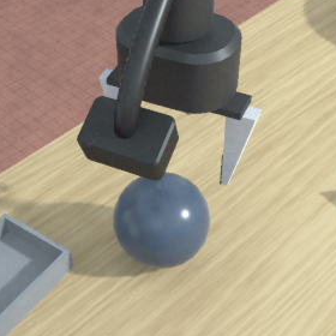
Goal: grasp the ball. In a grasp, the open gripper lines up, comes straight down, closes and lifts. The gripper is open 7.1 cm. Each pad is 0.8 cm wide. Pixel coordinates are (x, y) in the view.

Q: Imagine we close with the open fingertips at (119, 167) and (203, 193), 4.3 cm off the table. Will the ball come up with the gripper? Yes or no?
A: No
